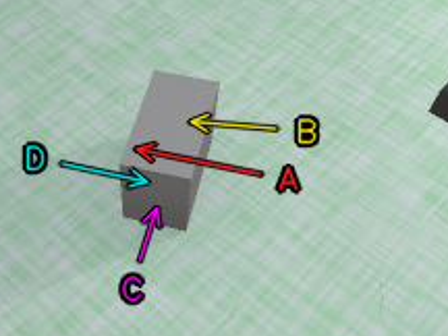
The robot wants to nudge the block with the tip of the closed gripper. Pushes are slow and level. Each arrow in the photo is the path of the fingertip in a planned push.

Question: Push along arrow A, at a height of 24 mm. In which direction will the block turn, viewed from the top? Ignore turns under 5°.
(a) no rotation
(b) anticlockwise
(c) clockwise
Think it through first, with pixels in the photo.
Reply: The push goes from (260, 174) to (137, 149).
In the photo, it goes mostly left.
The center of mass is at (170, 151). Projected to the push's height, it's at (170, 145).
The push's line passes below the center of mass.
Pushing left, below the center of mass, turns it clockwise.
Answer: c
